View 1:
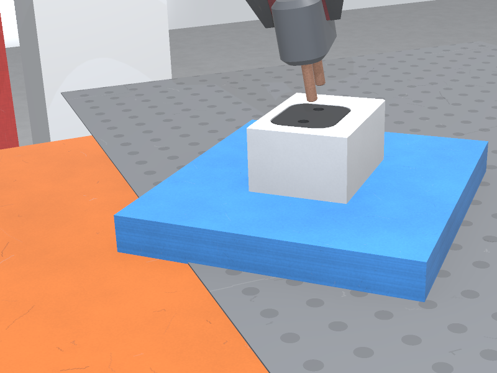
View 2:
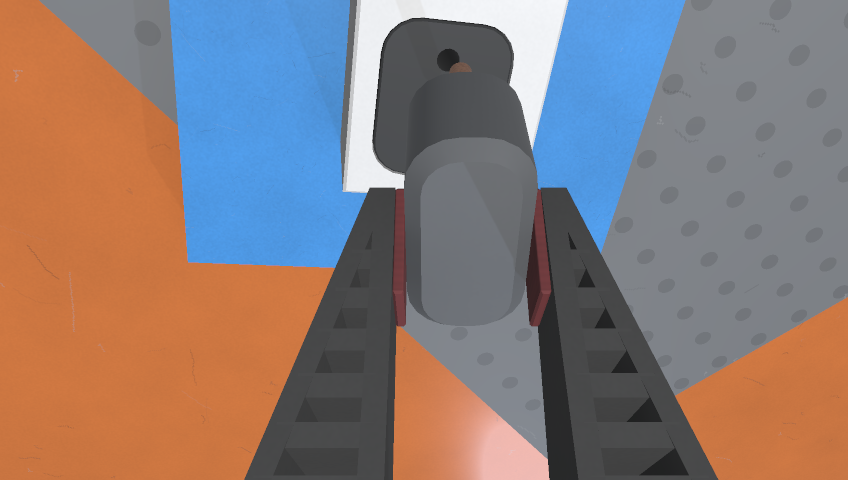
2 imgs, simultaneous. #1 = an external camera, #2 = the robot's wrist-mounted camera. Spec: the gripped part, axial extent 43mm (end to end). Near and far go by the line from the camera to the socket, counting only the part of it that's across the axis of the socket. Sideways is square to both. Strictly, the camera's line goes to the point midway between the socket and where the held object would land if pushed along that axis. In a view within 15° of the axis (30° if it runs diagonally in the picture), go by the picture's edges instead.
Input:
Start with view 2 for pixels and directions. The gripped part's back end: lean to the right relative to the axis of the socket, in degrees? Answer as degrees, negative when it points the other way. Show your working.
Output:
Leading end at [459, 116]
30 mm back along its center line: [465, 203]
If it were straight, that would be at [490, 186]
The difference has a component of 29.4 px to the left
At about 6.08 px/mm, that's 29.4 / 6.08 = 4.8 mm
Its back end leans asin(4.8 / 30) = 9° that way, so its leading end points to the right
=> -9

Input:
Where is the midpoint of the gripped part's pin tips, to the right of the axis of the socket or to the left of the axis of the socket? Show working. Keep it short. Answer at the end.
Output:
Leading end at [459, 116], socket at [441, 104]
Gap along the axis ≈ 9.7 mm
Pushed straight in, it lands at [451, 98]
Its miss has a component of 11.1 px to the right
Scale that way ≈ 4.69 px/mm
Offset = 11.1 / 4.69 = 2.4 mm
=> Right

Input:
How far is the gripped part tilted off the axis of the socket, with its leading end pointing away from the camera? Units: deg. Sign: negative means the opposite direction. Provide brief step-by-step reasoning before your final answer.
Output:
Leading end at [459, 116]
30 mm back along its center line: [465, 203]
If it were straight, that would be at [490, 186]
The difference has a component of 7.2 px further from the camera
At about 5.18 px/mm, that's 7.2 / 5.18 = 1.4 mm
Its back end leans asin(1.4 / 30) = 3° that way, so its leading end points nearer to the camera
=> -3

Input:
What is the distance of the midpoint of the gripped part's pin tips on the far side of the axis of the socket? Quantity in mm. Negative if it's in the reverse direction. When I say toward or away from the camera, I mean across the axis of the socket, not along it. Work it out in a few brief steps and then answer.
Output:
View 2: leading end at [459, 116], socket at [441, 104]
View 1: leading end at [316, 92], socket at [311, 115]
Let g be the gap along the axis, d the offset away from view 2's camera, and s the offset to the right in view 2
s ≈ 2.4 mm
In view 2 it looks 3.6 mm out along the axis: 0.39 g + 0.92 d - 0.02 s = 3.6
In view 1 it looks 9.5 mm out along the axis: 0.96 g - 0.27 d + 0.05 s = 9.5
Solving: g = 9.7 mm, d = -0.2 mm
=> -0.2

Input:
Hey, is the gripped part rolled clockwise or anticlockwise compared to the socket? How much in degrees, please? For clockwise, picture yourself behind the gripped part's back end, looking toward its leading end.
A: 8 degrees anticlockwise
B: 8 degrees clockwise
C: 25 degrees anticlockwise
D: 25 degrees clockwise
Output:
A

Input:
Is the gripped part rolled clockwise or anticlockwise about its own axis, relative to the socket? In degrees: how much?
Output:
Anticlockwise, 8 degrees
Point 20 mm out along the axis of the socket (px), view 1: [310, 68]
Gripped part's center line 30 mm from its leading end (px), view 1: [305, 22]
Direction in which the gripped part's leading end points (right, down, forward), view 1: [0.19, 0.89, 0.41]
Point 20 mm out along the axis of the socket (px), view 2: [457, 142]
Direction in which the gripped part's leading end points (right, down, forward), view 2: [0.00, -0.64, 0.77]
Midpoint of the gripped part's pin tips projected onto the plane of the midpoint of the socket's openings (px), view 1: [316, 114]
